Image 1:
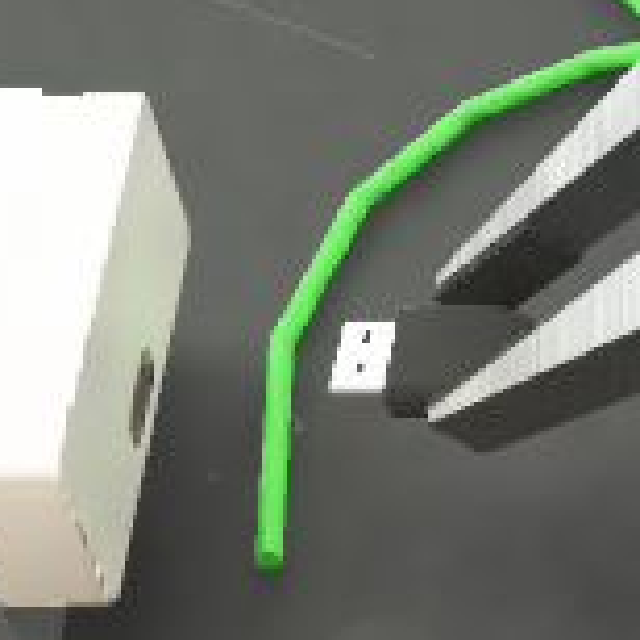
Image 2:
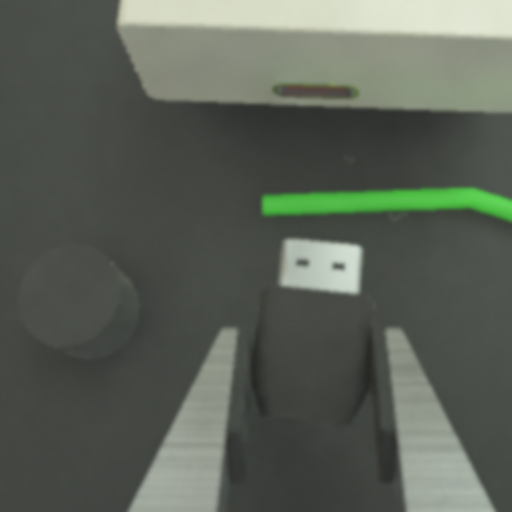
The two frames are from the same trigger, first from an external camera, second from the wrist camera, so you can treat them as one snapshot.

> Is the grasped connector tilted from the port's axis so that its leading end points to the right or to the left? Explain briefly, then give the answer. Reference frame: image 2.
Leading end at [322, 245]
30 mm back along its center line: [305, 420]
If it were straight, that would be at [316, 421]
The difference has a component of 10.7 px to the left
At about 5.97 px/mm, that's 10.7 / 5.97 = 1.8 mm
Its rear end leans asin(1.8 / 30) = 3° that way, so its leading end points to the right
Answer: Right

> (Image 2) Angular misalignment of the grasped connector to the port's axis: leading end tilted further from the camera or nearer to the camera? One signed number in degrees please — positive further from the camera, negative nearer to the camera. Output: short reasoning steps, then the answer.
If it were straight, the grasped connector would be seen about 77° from end-on
It's seen about 74° from end-on
Its rear end leans 77 - 74 = 3° nearer to the camera, so its leading end points further from the camera
Answer: 3

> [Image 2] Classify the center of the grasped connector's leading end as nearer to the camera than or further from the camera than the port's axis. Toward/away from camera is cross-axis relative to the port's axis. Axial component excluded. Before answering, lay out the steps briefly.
Image 2: leading end at [322, 245], port at [315, 91]
Image 1: leading end at [340, 362], port at [141, 396]
Let g be the gap along the axis, d the offset away from image 2's camera, and s the offset to the right in image 2
s ≈ 2.5 mm
In image 2 it looks 27.9 mm out along the axis: 0.92 g + 0.39 d = 27.9
In image 1 it looks -4.5 mm across the axis (down is positive): 0.64 d - 0.77 s = -4.5
Solving: g = 32.0 mm, d = -4.0 mm
Answer: Nearer

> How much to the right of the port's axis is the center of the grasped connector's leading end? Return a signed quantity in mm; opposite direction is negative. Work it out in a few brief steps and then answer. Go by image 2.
Leading end at [322, 245], port at [315, 91]
Gap along the axis ≈ 31.9 mm
Pushed straight in, it lands at [328, 83]
Its miss has a component of 12.6 px to the right
Scale that way ≈ 5.03 px/mm
Offset = 12.6 / 5.03 = 2.5 mm
Answer: 2.5
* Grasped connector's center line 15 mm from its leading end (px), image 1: [433, 360]
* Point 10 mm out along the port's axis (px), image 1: [204, 395]
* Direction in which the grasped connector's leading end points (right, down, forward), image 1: [-1.00, 0.02, 0.07]
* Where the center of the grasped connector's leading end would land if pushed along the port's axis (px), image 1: [138, 368]
